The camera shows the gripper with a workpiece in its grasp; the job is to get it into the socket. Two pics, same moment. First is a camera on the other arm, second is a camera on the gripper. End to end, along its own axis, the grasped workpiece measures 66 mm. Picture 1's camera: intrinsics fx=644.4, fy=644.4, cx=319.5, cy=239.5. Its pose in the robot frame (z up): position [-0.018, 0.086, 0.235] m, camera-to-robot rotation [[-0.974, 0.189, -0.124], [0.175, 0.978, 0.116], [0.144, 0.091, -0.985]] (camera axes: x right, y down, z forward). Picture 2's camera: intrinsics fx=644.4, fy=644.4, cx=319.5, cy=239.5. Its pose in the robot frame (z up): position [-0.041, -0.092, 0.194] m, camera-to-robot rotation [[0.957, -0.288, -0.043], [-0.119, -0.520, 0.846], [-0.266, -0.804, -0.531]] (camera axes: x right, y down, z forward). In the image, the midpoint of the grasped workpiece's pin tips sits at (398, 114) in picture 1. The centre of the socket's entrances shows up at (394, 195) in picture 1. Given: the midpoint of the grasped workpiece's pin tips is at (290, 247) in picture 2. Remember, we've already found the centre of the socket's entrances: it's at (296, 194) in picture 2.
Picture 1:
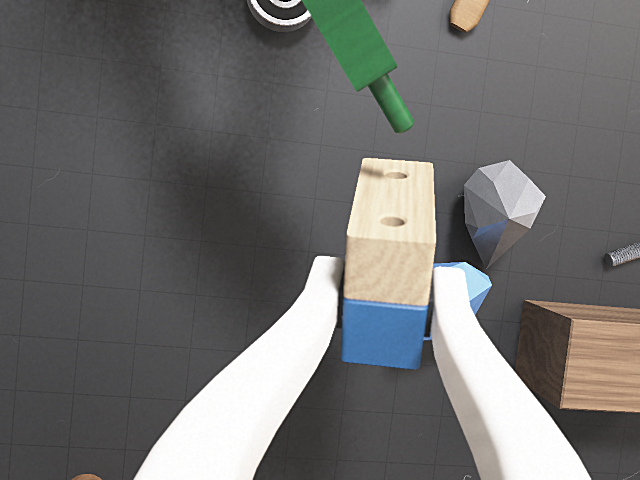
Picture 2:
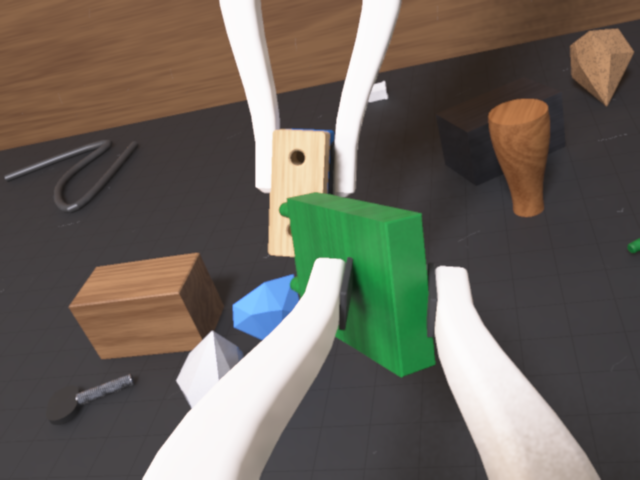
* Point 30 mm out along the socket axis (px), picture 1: (406, 57)
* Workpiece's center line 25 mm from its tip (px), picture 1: (342, 17)
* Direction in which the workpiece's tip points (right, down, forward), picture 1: [0.53, 0.76, 0.38]
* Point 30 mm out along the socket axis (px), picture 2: (279, 207)
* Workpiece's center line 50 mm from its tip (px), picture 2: (373, 281)
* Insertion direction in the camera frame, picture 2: [0.12, -0.18, 0.98]
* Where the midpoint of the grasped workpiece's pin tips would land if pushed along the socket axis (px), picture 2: (297, 239)
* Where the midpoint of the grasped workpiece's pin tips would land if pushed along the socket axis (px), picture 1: (393, 169)

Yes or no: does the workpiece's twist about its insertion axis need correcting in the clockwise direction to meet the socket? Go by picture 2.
Yes

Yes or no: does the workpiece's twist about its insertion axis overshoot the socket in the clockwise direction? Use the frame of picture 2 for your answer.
No

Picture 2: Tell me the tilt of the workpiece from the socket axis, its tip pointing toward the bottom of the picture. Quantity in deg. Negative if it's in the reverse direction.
0

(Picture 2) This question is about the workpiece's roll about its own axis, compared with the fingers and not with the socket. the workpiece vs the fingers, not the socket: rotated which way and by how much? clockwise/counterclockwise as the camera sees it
counterclockwise, 11°

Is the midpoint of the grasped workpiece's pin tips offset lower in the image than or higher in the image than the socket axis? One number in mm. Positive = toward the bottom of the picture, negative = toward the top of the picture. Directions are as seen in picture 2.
14.7

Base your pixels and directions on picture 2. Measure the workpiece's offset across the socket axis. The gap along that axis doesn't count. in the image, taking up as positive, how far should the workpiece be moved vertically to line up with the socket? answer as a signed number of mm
+14.7 mm

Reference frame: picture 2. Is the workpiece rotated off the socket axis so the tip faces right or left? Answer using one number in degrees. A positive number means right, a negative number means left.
-33
